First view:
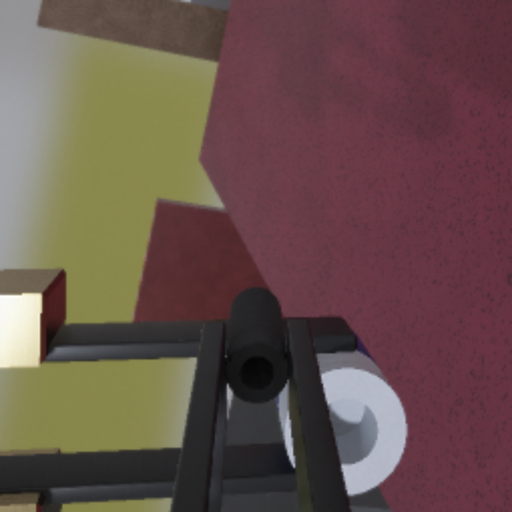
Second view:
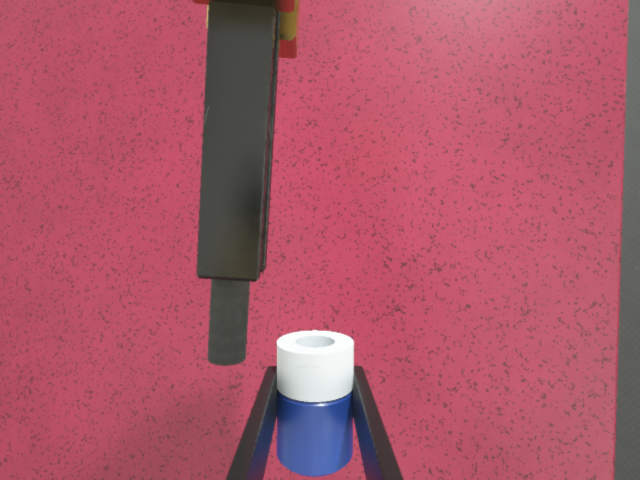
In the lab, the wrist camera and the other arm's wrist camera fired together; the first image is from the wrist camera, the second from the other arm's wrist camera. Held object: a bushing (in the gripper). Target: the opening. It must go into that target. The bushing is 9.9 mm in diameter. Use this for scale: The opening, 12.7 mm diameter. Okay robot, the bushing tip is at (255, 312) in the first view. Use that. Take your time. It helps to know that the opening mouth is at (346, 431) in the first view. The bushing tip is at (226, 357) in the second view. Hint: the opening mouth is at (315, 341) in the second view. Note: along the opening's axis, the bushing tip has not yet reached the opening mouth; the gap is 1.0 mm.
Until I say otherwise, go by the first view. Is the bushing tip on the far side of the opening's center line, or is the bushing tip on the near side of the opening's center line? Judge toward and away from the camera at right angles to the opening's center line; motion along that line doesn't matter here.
near side
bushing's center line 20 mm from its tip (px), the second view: (230, 283)

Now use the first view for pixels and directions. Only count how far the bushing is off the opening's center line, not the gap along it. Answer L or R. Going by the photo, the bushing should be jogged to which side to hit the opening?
R
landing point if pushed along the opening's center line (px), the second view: (226, 361)
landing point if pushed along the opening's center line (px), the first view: (255, 311)

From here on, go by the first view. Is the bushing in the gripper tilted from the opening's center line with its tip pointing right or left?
right

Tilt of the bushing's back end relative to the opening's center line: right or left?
left
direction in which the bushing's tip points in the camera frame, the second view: [-0.07, 0.99, 0.08]
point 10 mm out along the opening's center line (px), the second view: (315, 309)

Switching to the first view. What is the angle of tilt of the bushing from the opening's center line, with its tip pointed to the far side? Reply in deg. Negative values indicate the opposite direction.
-2.6

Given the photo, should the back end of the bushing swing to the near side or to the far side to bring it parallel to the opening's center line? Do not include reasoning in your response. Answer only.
near side
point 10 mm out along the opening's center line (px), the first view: (356, 455)

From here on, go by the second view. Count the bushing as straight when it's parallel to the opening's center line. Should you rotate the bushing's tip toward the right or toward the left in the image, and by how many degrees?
Toward the right, 3.4°

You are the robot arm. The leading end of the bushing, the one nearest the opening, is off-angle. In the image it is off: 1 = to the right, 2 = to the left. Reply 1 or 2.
2

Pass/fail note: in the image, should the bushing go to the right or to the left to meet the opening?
To the right

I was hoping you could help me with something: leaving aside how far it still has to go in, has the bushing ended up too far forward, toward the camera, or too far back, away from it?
forward
